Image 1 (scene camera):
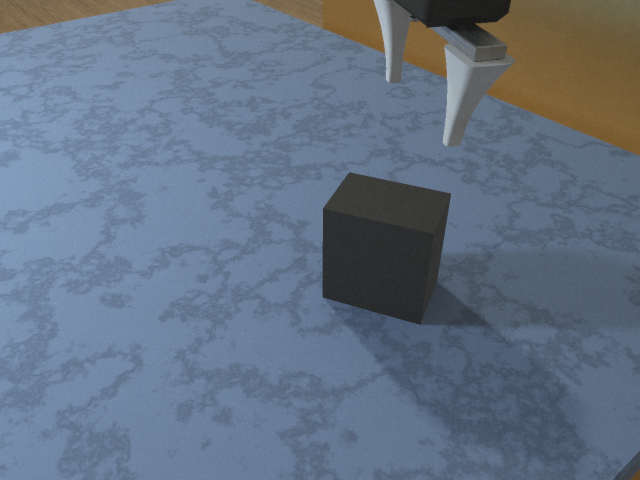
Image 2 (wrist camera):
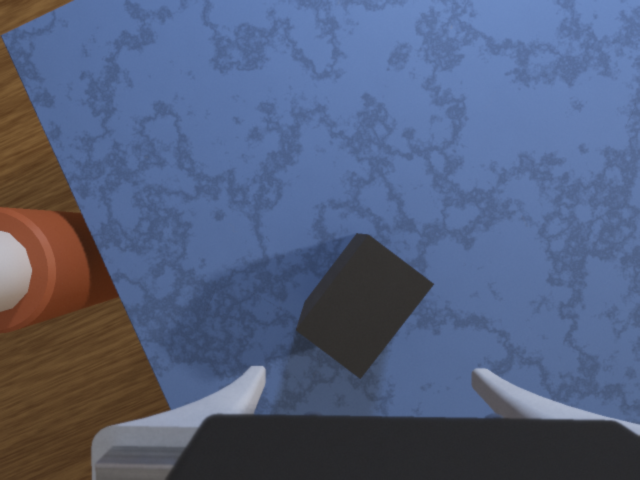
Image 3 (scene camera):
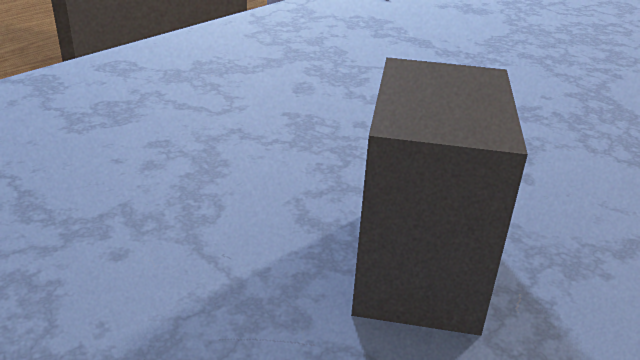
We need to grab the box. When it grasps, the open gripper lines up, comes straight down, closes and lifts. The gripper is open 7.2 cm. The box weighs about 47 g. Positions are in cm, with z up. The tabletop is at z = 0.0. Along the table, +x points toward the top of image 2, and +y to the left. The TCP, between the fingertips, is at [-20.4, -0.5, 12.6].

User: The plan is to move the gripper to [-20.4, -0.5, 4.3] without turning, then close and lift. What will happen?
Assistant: It's held firmly, and lifts cleanly.

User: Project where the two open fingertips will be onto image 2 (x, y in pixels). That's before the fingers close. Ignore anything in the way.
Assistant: [290, 314] and [409, 315]

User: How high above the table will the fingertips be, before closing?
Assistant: 4.3 cm
